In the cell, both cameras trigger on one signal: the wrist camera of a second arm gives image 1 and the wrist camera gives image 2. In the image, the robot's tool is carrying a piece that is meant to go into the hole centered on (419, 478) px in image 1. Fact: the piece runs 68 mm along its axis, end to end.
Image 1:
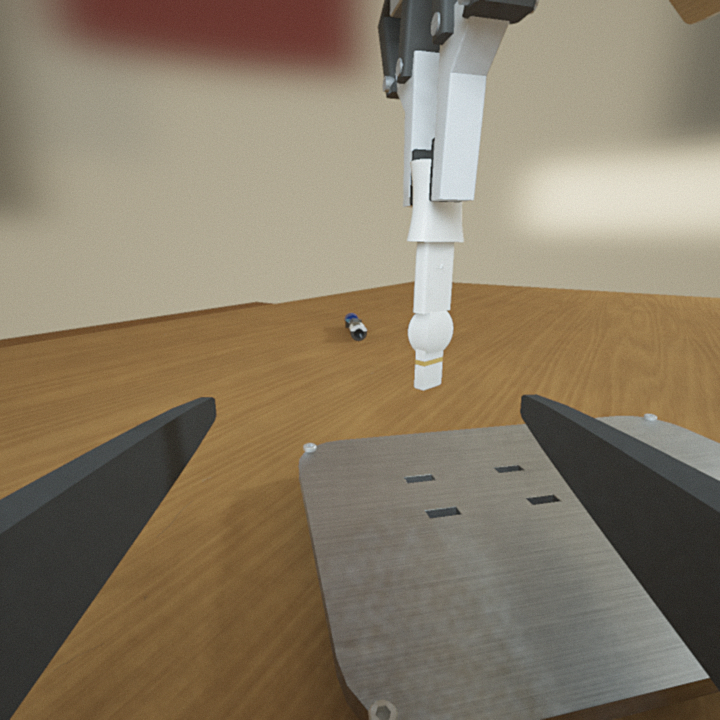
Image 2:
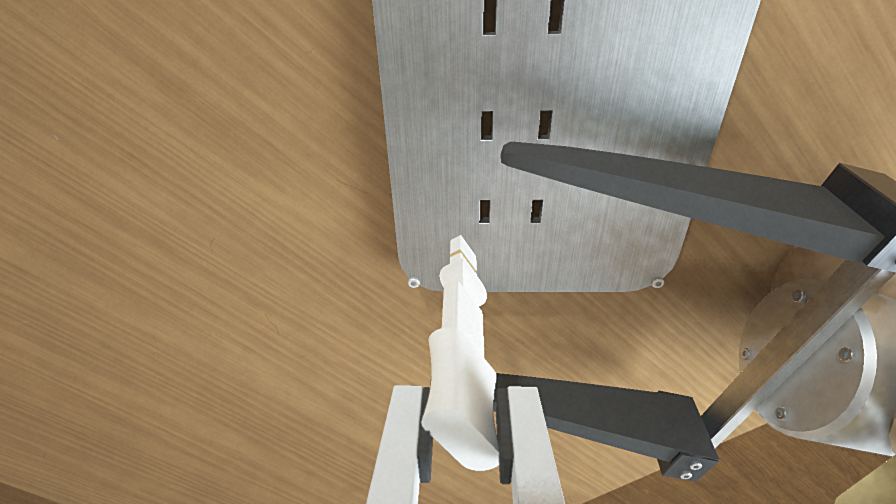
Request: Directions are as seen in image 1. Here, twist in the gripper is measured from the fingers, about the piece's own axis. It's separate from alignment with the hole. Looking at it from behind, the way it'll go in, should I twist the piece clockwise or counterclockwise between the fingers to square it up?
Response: clockwise
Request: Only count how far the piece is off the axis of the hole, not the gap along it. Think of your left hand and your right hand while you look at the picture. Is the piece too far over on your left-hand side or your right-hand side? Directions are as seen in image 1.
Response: It's too far over on the right-hand side.
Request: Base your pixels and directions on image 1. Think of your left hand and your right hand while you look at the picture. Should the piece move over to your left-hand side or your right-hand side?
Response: It should move over to the left-hand side.
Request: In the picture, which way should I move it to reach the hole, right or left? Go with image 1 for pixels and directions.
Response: left
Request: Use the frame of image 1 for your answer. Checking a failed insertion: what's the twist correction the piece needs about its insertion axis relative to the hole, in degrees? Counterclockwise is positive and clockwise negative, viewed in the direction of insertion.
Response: -31°
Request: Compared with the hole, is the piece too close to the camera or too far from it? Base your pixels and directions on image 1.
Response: Too far
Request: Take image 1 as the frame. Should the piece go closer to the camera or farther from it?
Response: Closer
